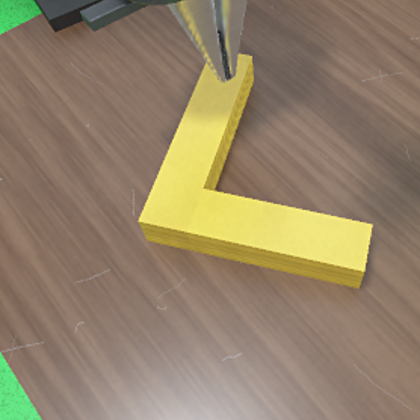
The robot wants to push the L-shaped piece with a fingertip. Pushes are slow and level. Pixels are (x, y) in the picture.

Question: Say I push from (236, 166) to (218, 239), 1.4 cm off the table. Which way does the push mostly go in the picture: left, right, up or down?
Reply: down

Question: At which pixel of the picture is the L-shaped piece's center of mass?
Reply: (233, 179)

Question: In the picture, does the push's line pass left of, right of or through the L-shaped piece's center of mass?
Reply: Through it

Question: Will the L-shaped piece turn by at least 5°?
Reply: No
